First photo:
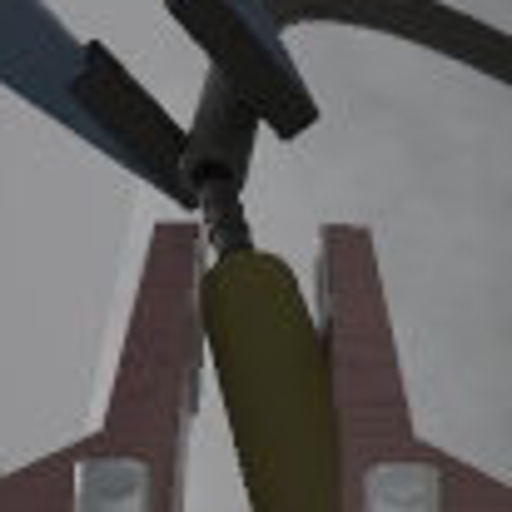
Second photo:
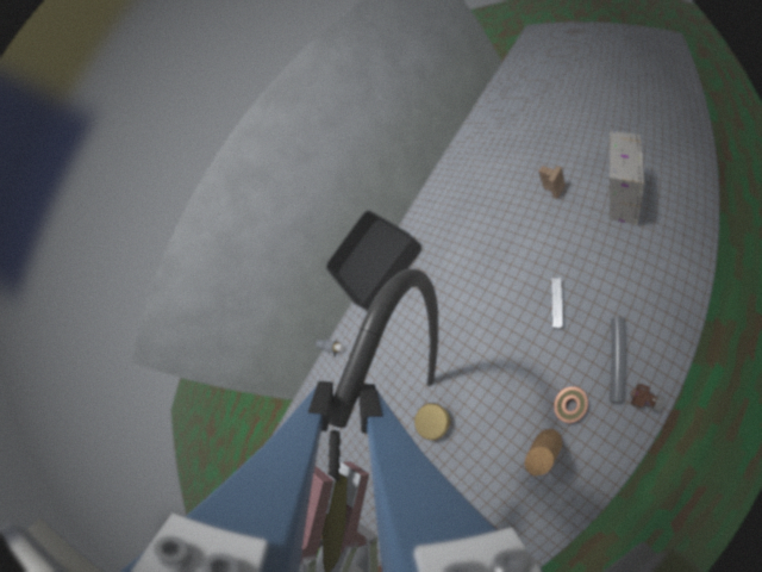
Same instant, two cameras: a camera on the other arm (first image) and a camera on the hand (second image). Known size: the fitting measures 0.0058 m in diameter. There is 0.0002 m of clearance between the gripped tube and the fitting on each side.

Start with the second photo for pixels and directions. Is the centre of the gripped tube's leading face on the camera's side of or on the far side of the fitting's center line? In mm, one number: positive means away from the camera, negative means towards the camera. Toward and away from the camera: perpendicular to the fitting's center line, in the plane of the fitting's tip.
0.0
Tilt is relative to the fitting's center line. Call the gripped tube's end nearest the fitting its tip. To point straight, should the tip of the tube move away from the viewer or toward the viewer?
away
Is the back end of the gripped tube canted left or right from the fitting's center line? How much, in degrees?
Right, 18.4 deg
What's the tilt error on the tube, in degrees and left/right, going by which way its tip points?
18.4° left
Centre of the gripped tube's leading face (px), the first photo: x=211, y=177
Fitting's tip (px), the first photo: x=216, y=191
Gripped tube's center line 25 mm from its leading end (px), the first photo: x=234, y=87
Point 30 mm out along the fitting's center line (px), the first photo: x=189, y=103
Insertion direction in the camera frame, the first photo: [0.20, 0.48, -0.86]
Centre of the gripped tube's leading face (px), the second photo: x=335, y=423
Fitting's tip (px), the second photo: x=335, y=431
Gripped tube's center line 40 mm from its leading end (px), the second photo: x=368, y=339
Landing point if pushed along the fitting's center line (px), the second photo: x=335, y=431
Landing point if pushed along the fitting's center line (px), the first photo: x=216, y=191
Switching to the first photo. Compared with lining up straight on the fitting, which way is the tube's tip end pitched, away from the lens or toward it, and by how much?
Away from the lens, 3.2°
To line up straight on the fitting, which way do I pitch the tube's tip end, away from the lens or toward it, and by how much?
Toward the lens, 3.2°
